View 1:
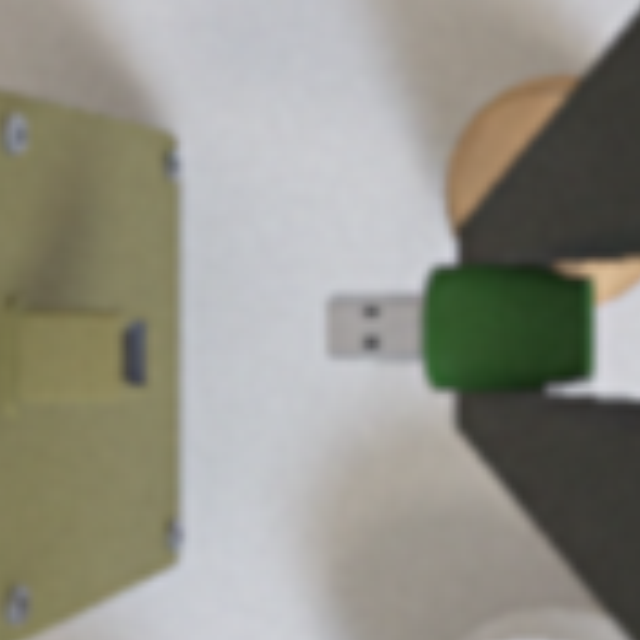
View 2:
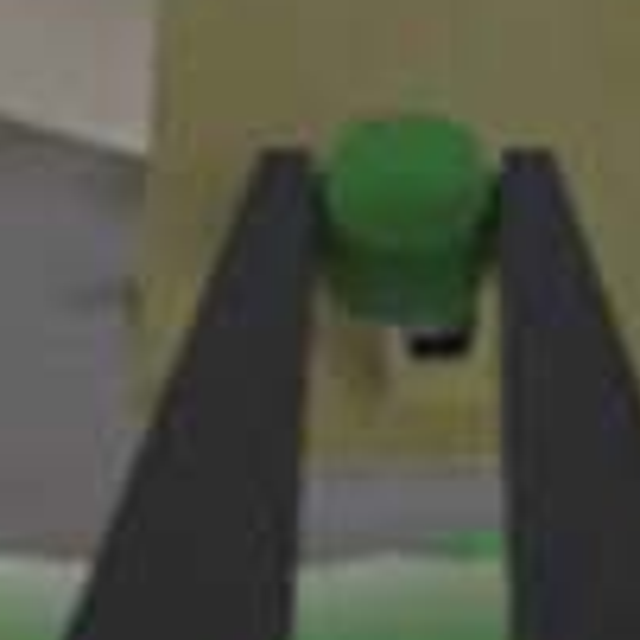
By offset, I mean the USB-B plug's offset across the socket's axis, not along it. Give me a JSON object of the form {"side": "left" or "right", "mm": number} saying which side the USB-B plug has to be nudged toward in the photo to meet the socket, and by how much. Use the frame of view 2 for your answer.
{"side": "right", "mm": 3.5}
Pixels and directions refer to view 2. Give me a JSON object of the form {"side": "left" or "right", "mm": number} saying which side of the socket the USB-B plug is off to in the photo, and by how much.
{"side": "left", "mm": 3.5}
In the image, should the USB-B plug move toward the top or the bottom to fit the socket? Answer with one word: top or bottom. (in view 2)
top
